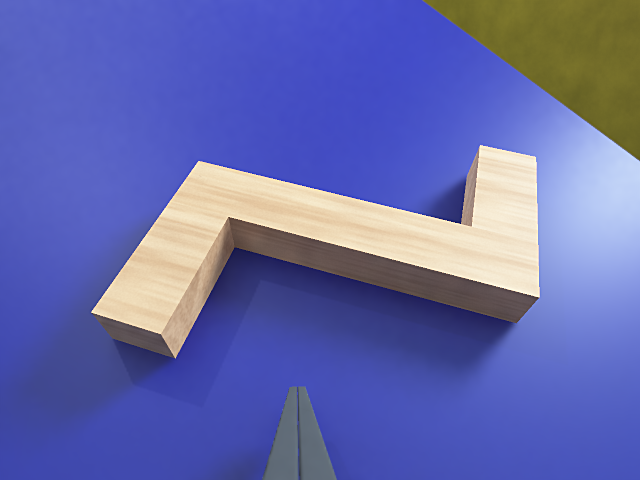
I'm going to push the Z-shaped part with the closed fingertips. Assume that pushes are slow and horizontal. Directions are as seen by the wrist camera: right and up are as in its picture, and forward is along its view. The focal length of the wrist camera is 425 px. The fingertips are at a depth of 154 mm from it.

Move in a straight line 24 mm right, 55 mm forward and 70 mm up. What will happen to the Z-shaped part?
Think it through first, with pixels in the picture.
The push goes from (297, 398) to (351, 213).
In the picture, it goes mostly up.
The center of mass is at (348, 237).
The push's line passes through the center of mass.
Pushing up, through the center of mass, slides it with almost no turn.
Answer: It slides along with almost no turn.

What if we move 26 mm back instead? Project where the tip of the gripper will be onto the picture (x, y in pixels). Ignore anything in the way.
(293, 430)
